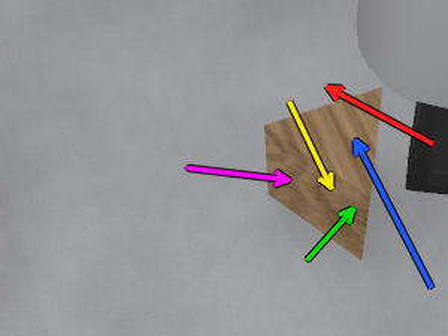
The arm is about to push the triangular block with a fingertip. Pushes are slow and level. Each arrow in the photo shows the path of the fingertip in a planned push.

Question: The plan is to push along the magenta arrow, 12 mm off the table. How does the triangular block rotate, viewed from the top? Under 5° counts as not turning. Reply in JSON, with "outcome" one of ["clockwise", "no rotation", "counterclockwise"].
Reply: {"outcome": "no rotation"}

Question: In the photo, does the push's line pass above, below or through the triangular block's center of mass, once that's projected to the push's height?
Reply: Through it

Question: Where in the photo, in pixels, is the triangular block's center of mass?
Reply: [336, 171]

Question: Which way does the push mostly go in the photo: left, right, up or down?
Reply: right

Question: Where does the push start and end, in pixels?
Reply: From [187, 168] to [288, 179]
